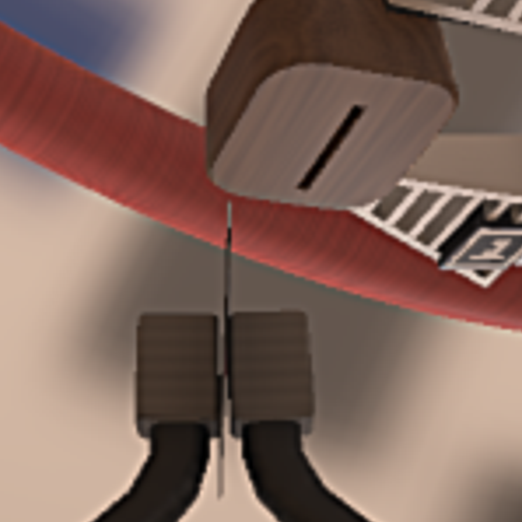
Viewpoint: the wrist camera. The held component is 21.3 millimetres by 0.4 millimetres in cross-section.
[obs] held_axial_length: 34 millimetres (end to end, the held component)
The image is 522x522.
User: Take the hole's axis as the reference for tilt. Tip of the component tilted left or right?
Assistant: Right
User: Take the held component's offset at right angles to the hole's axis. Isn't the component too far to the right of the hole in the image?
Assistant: No
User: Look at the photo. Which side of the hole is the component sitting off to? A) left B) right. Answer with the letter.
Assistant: A
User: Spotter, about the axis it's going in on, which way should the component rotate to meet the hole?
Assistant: Clockwise
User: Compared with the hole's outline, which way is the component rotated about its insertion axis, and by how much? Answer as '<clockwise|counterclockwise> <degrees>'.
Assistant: counterclockwise 19
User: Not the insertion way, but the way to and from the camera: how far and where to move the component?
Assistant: 8 mm farther from the camera
